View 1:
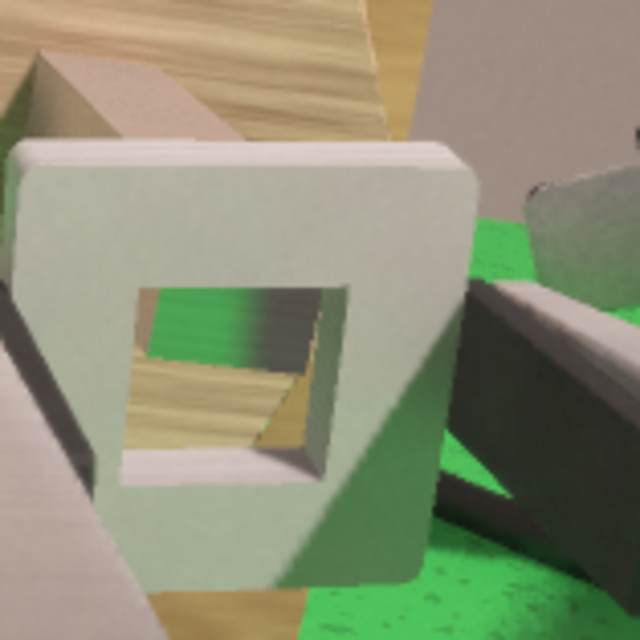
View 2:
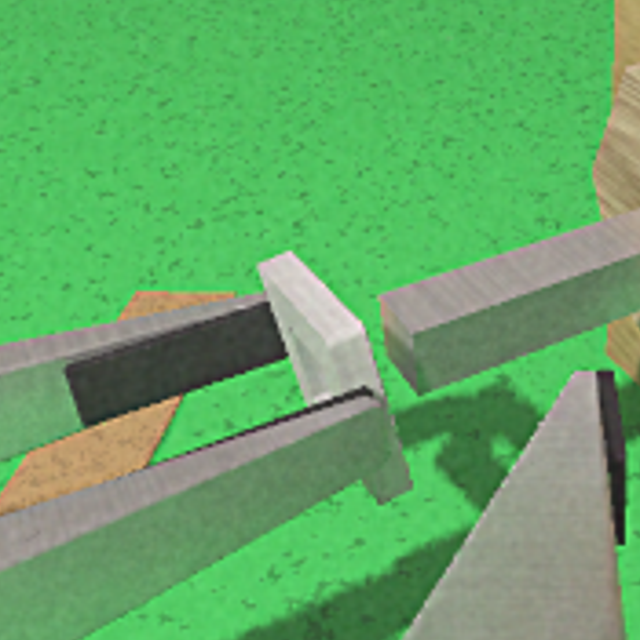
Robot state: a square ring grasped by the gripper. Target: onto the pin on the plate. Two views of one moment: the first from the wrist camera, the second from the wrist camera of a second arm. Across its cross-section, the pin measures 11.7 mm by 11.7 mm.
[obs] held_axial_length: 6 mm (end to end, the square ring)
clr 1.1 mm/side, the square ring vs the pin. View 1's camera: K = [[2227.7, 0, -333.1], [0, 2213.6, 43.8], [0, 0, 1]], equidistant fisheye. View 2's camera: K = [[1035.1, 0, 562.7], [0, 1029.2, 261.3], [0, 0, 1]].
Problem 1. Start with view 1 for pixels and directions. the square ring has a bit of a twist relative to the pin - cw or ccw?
ccw
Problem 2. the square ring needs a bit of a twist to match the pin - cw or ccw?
cw
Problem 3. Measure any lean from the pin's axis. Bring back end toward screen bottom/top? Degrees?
Toward screen top, 6°
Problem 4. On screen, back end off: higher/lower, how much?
Lower, 6°
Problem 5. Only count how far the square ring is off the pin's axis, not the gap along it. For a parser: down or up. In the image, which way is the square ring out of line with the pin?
down
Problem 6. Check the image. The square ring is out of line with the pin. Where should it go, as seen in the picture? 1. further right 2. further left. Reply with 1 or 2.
1
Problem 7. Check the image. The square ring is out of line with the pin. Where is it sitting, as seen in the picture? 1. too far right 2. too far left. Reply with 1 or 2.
2
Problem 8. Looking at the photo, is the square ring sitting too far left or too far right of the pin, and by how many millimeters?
Too far left, 3.4 mm
